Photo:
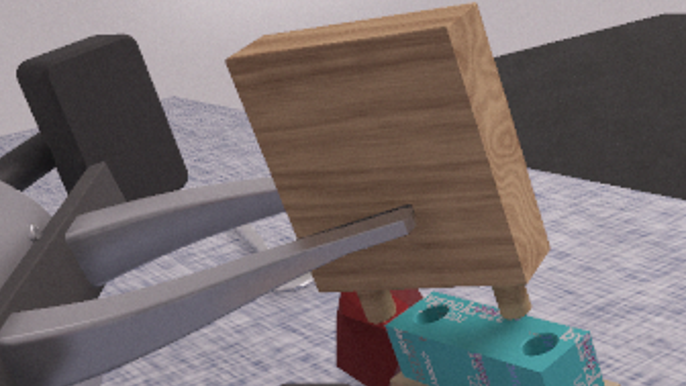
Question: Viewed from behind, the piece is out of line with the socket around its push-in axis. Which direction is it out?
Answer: Counterclockwise
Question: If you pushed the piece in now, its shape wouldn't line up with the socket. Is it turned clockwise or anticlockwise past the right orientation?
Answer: It's turned anticlockwise past it.
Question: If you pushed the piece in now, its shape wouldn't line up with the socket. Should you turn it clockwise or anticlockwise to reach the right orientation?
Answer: Turn it clockwise.
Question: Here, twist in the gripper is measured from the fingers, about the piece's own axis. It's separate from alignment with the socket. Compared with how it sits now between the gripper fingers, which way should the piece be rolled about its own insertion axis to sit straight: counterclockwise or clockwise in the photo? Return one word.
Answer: counterclockwise
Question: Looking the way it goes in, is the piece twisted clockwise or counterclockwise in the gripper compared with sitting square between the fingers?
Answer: It's twisted clockwise in the gripper.
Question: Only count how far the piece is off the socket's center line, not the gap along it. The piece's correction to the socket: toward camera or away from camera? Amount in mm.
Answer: Toward camera, 10.6 mm.
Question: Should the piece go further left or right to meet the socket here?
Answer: right
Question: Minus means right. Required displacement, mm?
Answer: -7.6 mm
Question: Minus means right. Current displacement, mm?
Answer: 7.6 mm
